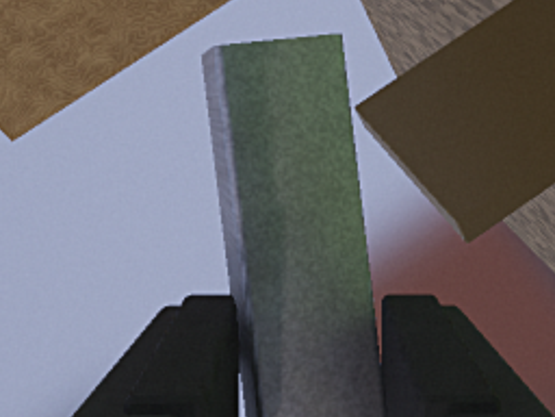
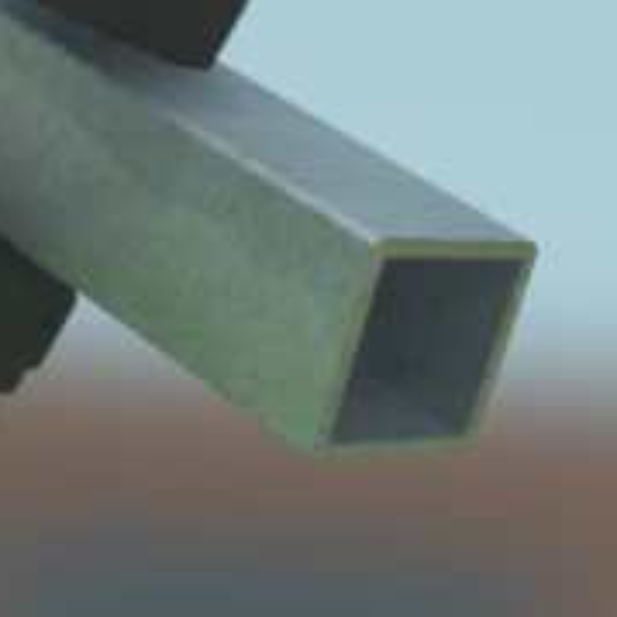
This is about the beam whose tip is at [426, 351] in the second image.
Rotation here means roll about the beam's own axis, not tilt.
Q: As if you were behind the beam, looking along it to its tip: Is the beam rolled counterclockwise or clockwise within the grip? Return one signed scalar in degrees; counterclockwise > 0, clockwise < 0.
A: -14
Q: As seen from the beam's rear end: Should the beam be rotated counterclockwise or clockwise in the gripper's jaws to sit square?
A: counterclockwise
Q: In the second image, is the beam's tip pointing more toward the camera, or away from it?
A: toward
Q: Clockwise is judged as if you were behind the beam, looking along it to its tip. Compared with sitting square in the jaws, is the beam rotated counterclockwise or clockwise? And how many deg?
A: clockwise, 14°
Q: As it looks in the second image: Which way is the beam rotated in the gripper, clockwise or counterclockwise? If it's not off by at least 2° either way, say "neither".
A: counterclockwise
